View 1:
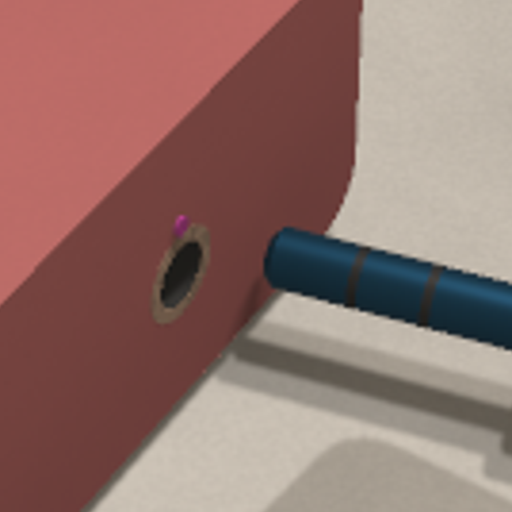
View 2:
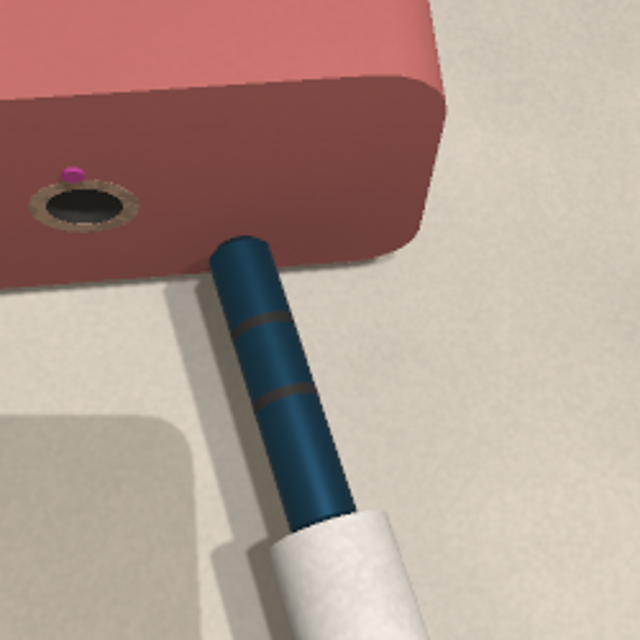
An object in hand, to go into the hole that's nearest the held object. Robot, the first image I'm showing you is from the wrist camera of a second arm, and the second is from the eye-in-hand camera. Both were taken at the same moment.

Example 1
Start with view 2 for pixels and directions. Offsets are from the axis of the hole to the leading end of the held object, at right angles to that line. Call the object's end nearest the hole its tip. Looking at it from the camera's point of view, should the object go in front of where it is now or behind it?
front
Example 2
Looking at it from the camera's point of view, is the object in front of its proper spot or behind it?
behind
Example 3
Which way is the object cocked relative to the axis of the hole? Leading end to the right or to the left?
left
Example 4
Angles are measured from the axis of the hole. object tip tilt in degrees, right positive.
-11.8
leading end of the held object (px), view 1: (270, 254)
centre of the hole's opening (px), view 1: (181, 274)
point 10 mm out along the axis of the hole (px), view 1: (270, 315)
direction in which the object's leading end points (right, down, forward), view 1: [-0.92, -0.27, 0.30]
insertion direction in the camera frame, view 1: [-0.82, -0.41, 0.41]
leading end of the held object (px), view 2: (236, 246)
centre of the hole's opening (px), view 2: (84, 207)
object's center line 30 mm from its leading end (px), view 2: (327, 533)
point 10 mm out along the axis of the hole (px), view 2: (86, 305)
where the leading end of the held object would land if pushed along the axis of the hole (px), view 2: (235, 234)
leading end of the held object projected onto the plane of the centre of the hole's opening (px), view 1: (259, 249)
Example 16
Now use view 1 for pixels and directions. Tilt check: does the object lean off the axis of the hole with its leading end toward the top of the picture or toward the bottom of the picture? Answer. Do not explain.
down
